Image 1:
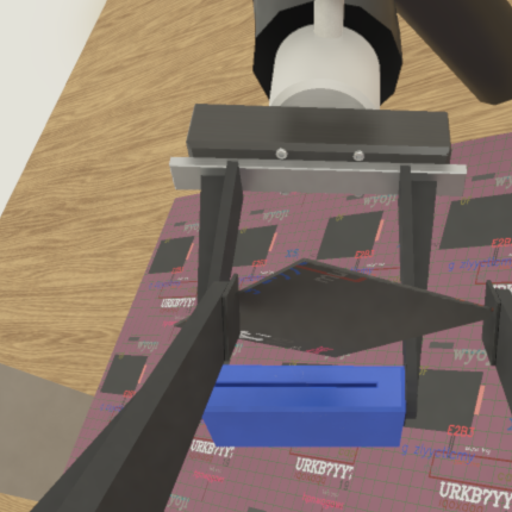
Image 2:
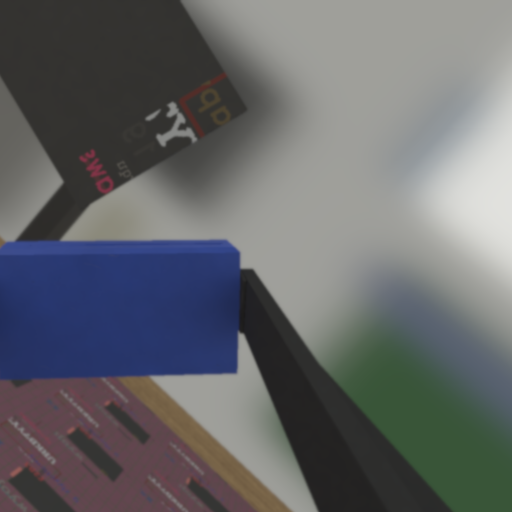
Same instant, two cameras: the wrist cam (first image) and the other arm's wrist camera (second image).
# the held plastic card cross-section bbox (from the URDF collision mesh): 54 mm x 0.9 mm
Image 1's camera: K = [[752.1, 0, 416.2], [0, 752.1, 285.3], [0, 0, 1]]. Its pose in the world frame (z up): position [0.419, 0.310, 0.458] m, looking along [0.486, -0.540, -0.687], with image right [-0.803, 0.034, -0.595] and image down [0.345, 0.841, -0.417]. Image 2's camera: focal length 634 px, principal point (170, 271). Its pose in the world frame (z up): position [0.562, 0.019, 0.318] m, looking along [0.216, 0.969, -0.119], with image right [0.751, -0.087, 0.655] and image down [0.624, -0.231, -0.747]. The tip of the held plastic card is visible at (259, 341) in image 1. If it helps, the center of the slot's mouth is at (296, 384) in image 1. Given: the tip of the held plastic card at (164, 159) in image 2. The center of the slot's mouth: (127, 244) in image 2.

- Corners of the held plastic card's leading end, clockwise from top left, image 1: (178, 324), (331, 354), (331, 357), (178, 327)
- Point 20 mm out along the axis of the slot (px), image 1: (292, 359)
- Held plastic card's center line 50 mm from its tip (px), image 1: (335, 315)
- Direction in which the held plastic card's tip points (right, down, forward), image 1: [-0.57, 0.20, 0.80]
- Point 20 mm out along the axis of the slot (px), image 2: (127, 174)
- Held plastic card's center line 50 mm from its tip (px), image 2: (72, 8)
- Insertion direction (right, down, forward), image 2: [0.00, 0.98, 0.20]
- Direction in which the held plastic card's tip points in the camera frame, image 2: [0.52, 0.85, -0.04]
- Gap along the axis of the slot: 24.2 mm
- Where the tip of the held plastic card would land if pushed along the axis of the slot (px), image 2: (164, 246)
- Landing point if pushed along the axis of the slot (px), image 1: (266, 373)

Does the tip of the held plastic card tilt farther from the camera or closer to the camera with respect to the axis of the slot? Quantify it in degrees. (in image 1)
Farther, 24 deg

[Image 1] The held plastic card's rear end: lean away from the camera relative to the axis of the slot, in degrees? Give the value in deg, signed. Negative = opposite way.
-24

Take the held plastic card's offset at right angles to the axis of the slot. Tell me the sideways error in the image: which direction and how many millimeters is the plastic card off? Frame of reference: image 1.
Left, 9.0 mm

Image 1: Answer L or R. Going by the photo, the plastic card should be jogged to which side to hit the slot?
R

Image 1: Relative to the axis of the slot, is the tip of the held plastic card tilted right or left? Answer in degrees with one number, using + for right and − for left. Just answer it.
-25

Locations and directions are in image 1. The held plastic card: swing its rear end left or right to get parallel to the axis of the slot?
Left

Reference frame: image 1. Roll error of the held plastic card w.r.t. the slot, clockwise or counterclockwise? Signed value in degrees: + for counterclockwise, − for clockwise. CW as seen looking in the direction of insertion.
-1

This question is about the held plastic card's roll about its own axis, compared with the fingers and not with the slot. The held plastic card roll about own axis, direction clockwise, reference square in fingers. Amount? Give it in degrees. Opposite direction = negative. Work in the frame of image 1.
5

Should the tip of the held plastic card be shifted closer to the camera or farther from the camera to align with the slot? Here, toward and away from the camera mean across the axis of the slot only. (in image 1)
Closer

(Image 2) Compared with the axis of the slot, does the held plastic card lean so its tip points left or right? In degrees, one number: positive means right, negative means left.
31

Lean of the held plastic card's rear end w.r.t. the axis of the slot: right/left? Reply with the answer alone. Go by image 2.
Left
